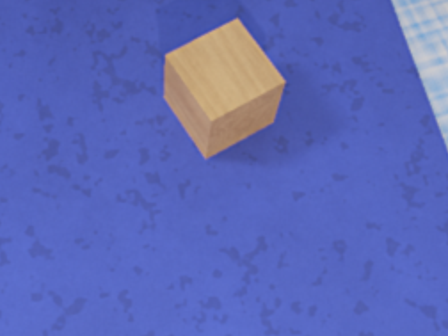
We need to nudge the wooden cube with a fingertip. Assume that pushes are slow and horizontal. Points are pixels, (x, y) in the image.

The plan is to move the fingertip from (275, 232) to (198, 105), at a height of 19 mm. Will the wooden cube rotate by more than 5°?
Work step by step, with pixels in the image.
In the image, it goes mostly up.
The center of mass is at (221, 90). Projected to the push's height, it's at (222, 82).
The push's line passes left of the center of mass.
Pushing up, left of the center of mass, turns it clockwise.
Answer: Yes
